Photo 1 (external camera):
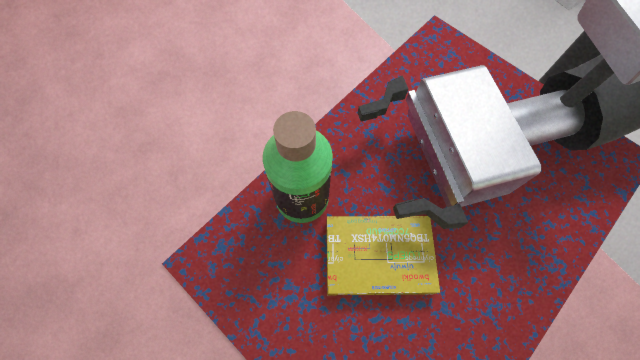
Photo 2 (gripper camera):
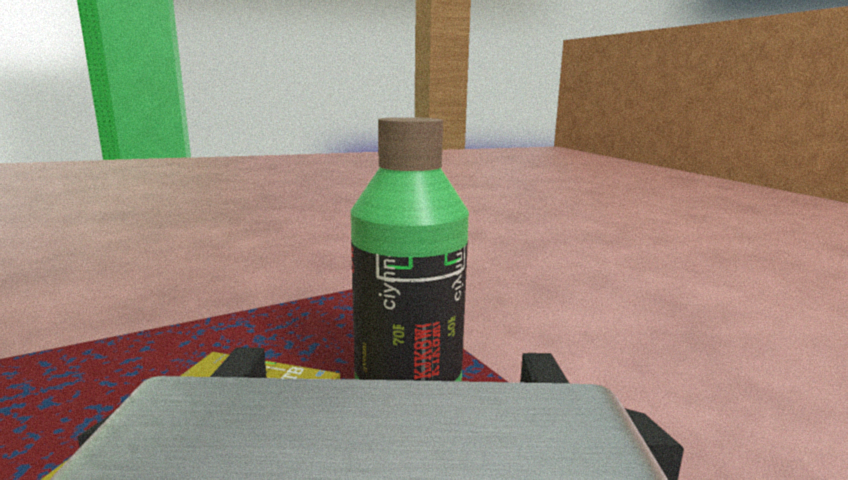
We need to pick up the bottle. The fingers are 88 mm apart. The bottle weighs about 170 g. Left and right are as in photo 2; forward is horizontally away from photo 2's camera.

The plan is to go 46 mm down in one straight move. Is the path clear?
No
